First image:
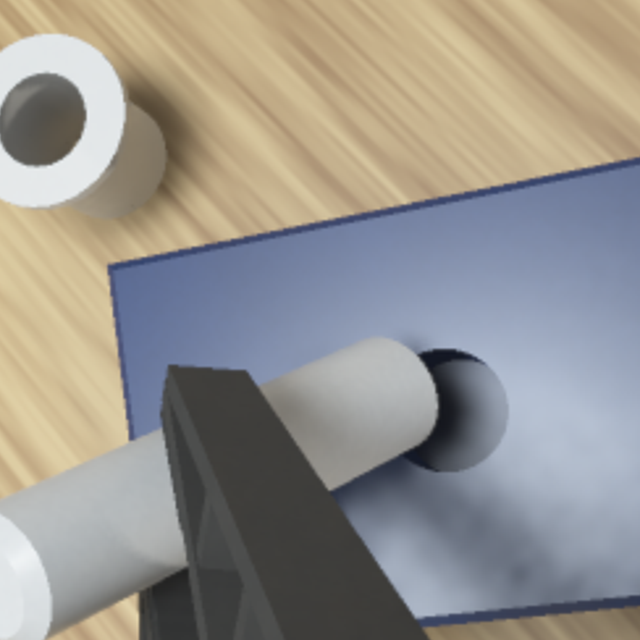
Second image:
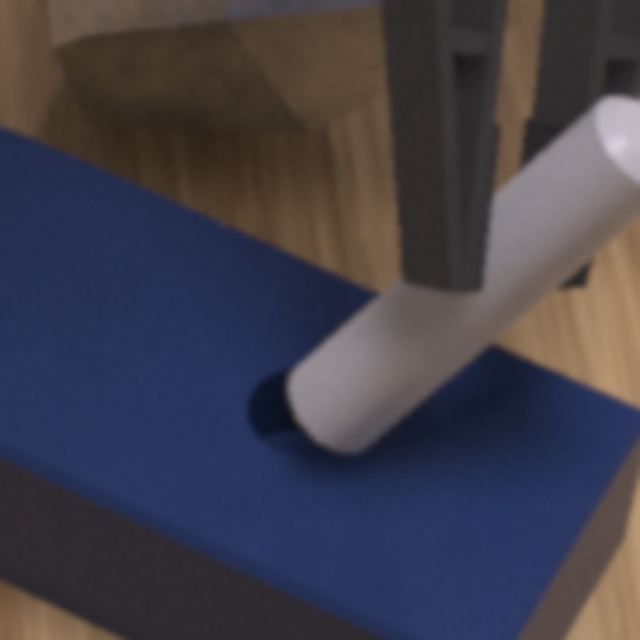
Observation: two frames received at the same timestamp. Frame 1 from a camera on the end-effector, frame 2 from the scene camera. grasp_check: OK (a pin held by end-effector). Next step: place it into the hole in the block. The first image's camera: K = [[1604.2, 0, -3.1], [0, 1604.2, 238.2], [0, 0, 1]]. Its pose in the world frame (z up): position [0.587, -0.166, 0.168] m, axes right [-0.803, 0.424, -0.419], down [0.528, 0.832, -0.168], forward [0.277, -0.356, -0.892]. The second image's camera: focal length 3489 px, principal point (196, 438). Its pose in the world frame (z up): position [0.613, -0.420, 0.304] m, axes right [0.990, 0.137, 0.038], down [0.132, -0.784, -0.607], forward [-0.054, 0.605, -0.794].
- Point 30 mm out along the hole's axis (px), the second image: (320, 228)
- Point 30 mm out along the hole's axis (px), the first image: (380, 382)
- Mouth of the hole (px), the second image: (301, 411)
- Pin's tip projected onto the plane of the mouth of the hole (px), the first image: (404, 392)
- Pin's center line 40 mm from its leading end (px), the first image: (100, 531)
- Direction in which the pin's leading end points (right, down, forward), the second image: [-0.58, 0.51, 0.63]
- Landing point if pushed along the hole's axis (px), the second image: (320, 439)
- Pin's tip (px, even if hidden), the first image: (396, 388)

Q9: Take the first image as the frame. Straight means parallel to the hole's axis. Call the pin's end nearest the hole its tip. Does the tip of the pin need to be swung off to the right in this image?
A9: No.

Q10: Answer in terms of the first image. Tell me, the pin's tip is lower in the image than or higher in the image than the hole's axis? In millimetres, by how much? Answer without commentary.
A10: Higher, 1.8 mm

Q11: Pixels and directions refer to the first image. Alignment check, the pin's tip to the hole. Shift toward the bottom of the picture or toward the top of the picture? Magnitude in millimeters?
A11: Down, 1.8 mm

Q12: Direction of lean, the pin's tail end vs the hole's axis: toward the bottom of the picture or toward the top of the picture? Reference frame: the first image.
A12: Down

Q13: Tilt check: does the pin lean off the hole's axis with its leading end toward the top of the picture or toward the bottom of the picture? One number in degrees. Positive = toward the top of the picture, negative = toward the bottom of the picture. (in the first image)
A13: +20
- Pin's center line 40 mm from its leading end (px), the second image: (568, 204)
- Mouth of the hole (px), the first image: (444, 410)
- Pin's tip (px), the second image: (323, 414)

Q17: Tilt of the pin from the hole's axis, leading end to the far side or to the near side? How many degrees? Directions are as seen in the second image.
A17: Near side, 5 degrees
